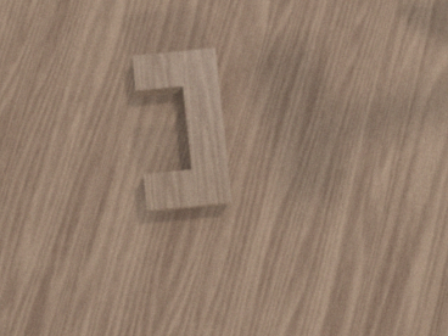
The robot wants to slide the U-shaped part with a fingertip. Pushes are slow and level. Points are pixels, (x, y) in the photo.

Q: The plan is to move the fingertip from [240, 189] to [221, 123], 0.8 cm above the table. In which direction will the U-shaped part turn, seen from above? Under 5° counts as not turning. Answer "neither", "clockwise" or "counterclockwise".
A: neither
